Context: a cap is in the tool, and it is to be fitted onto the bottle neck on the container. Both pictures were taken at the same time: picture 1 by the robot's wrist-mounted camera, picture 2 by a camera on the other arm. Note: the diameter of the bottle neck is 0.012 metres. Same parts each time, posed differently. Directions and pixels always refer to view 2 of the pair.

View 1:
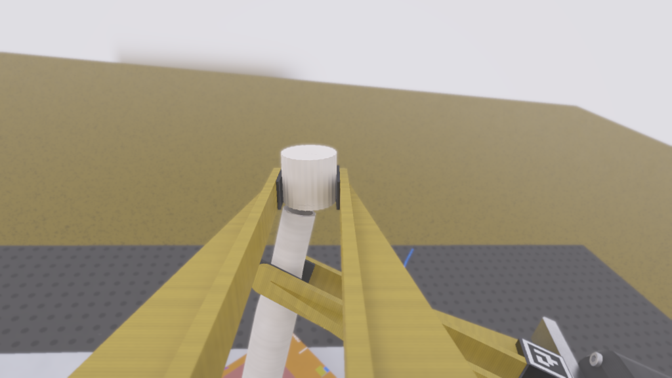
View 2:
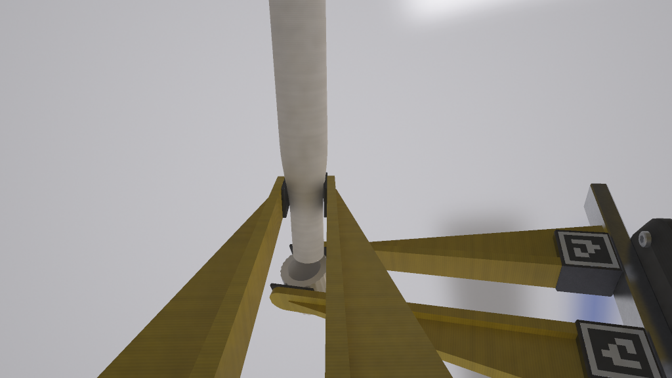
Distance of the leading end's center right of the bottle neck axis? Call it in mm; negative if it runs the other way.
-2

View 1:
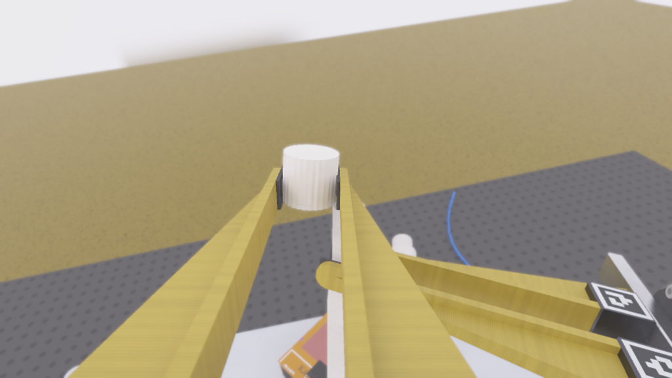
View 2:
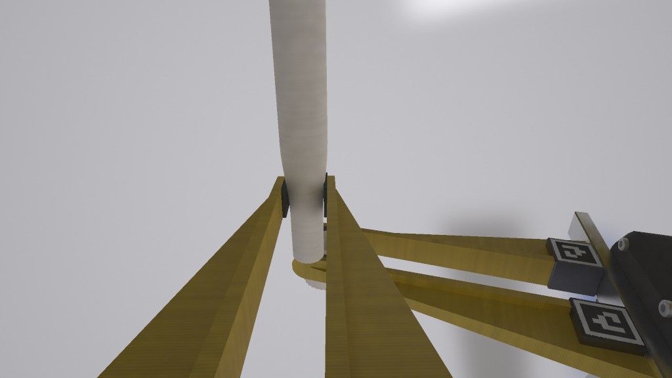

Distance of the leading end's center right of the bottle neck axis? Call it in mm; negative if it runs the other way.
+7

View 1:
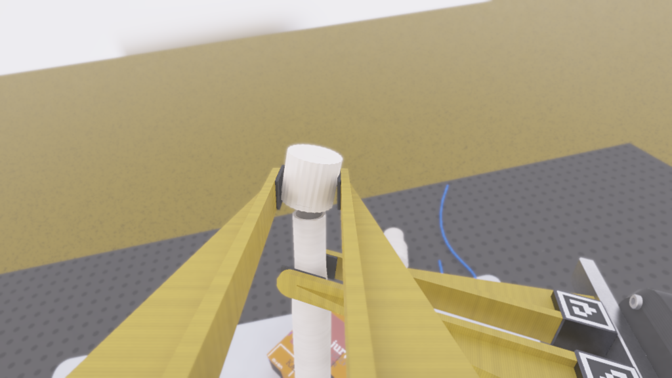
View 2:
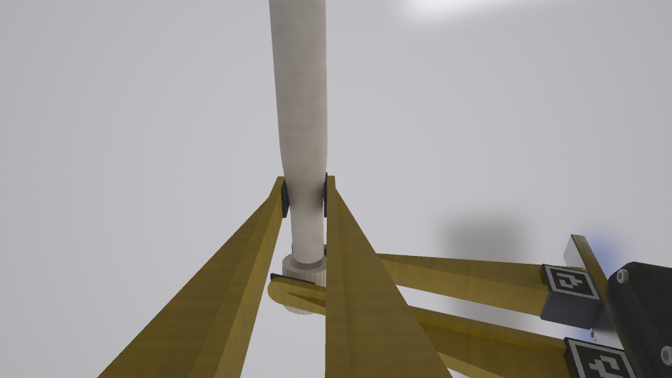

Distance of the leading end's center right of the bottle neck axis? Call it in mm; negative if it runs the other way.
-1

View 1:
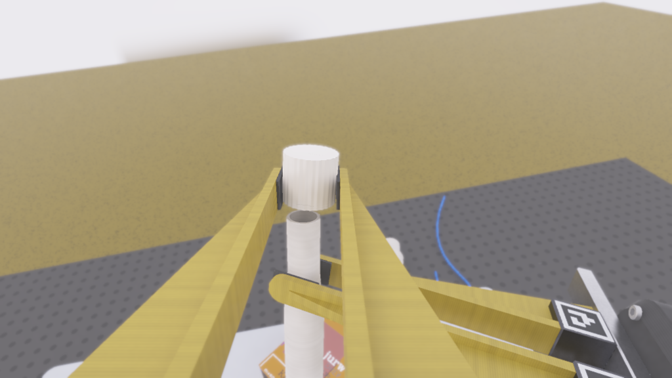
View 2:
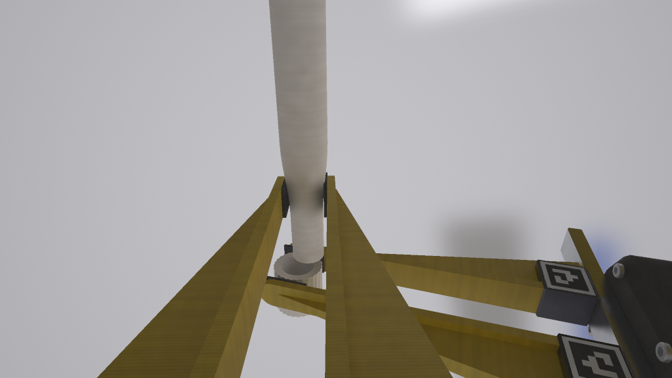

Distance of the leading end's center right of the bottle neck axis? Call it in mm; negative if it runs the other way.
-4

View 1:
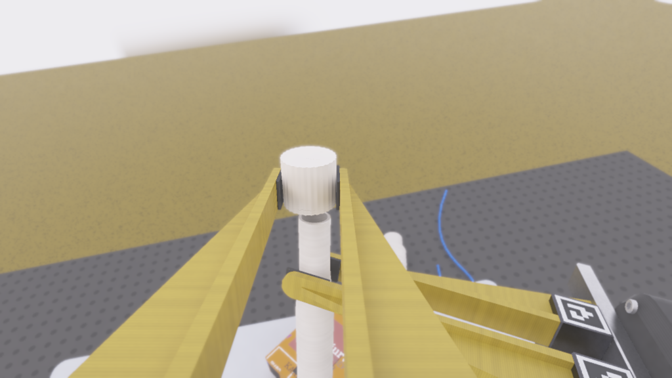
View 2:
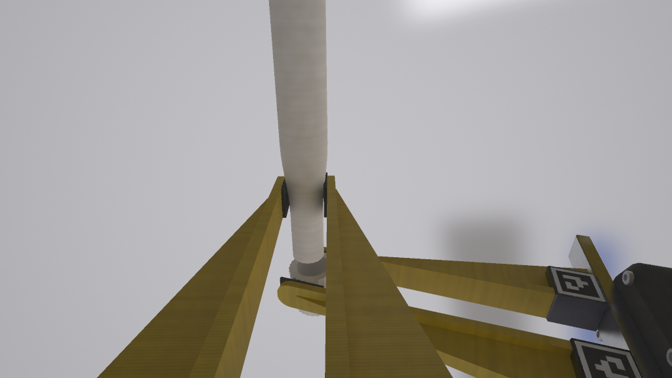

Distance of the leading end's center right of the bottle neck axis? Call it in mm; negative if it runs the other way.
+1

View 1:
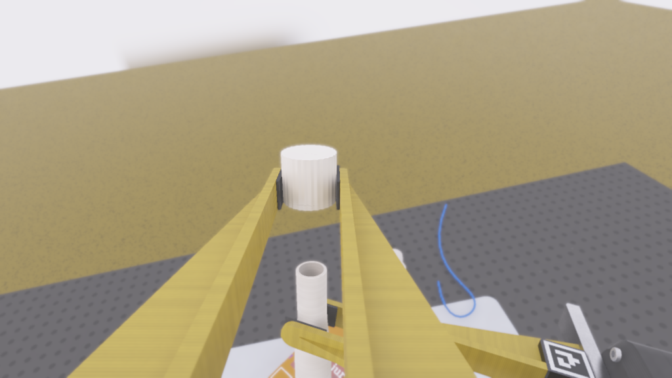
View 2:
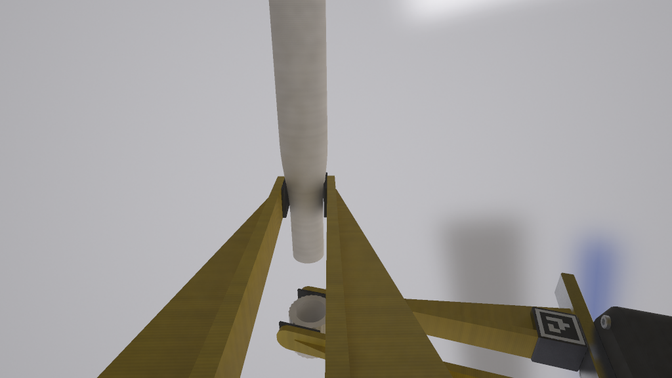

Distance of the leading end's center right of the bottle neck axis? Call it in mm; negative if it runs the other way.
0
